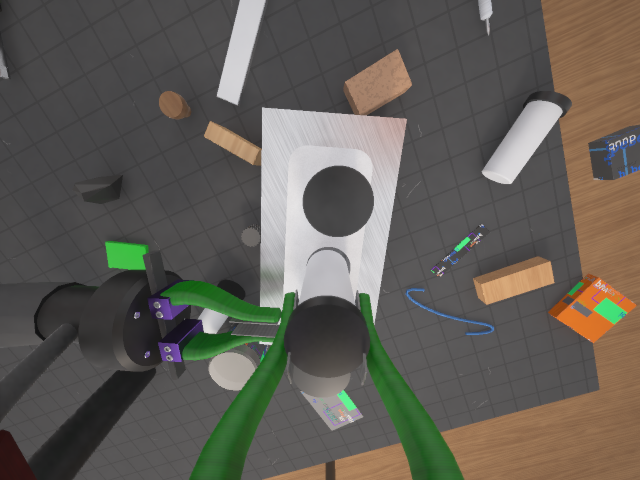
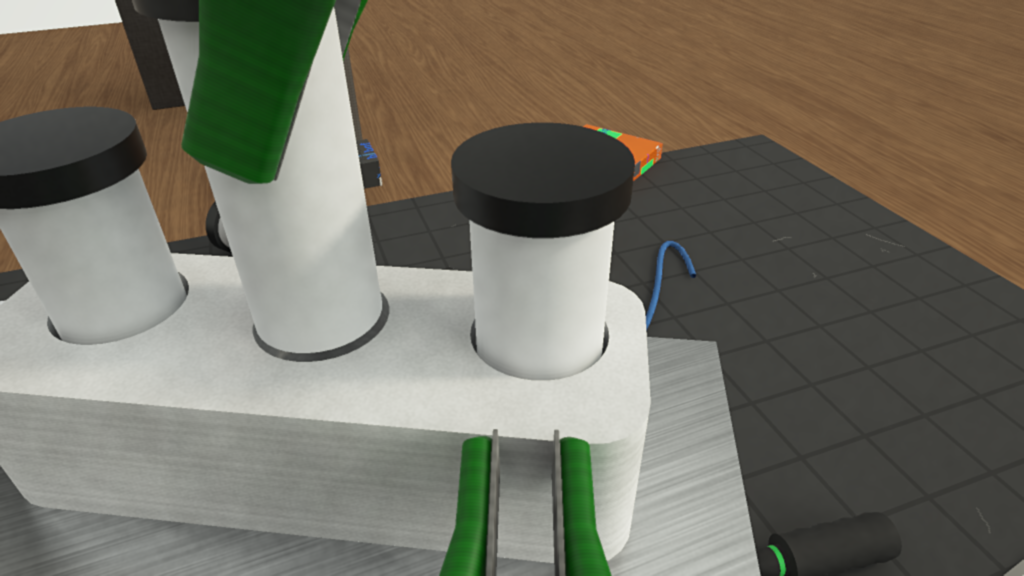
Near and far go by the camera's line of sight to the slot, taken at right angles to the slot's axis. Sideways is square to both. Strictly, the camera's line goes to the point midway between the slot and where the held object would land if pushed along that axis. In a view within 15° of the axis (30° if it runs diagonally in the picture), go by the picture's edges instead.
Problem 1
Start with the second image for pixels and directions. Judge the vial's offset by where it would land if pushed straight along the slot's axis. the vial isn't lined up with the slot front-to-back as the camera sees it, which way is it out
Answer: forward, toward the camera
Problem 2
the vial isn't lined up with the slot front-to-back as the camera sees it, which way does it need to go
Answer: back, away from the camera
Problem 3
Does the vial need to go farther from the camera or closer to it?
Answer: Farther from the camera, by 1.0 mm.
